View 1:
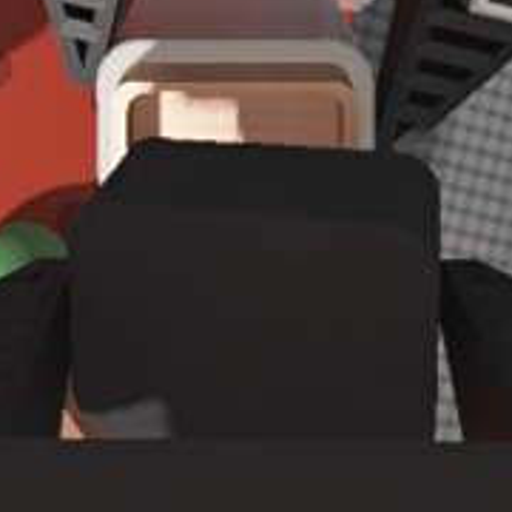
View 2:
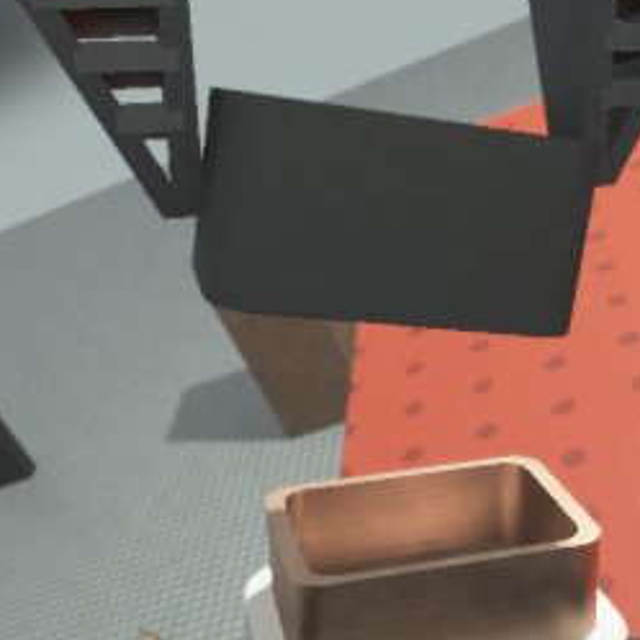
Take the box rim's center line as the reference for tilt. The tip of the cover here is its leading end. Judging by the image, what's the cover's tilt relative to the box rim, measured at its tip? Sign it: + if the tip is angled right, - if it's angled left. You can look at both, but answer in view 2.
-9°
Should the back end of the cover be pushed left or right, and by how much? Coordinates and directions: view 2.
Left, 9°
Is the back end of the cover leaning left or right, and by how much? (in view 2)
Right, 9°
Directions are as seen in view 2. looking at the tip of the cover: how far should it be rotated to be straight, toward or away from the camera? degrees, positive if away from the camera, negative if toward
+6°
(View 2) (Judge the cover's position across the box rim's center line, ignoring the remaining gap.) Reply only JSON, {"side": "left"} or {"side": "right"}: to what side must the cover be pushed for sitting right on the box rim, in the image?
{"side": "right"}
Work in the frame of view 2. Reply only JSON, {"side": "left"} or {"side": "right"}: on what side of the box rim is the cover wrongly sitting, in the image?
{"side": "left"}
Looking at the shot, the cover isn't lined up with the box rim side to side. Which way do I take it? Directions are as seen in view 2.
Right
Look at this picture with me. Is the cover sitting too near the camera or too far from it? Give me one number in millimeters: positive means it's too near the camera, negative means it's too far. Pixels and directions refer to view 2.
-0.8 mm
